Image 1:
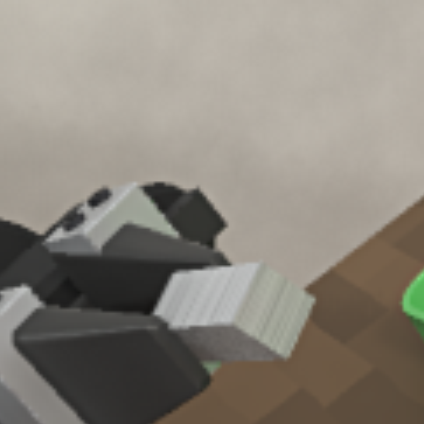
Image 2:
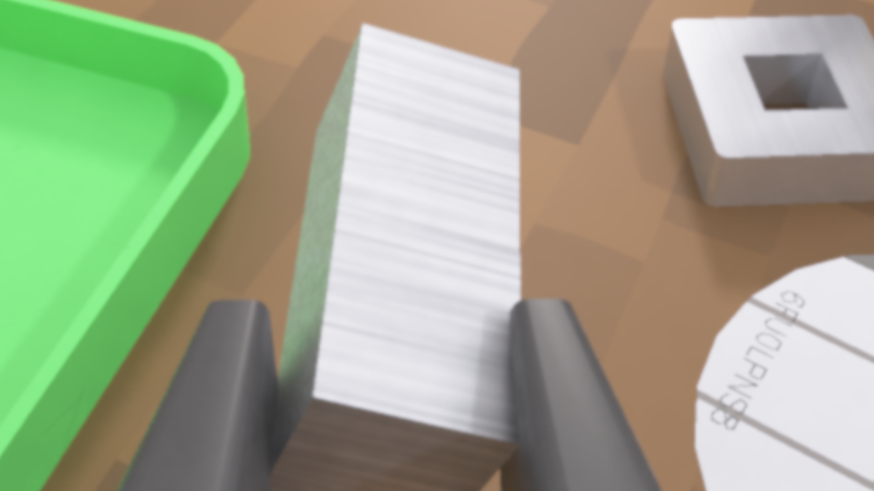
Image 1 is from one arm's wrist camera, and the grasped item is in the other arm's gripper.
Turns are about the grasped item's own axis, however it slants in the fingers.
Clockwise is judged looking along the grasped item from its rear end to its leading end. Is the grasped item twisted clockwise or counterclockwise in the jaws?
clockwise

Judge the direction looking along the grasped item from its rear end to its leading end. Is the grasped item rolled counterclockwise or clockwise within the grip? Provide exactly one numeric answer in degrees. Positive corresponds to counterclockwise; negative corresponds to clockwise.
-18

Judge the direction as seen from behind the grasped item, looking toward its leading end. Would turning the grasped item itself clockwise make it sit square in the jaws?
no

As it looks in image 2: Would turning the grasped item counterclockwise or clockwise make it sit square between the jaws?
counterclockwise
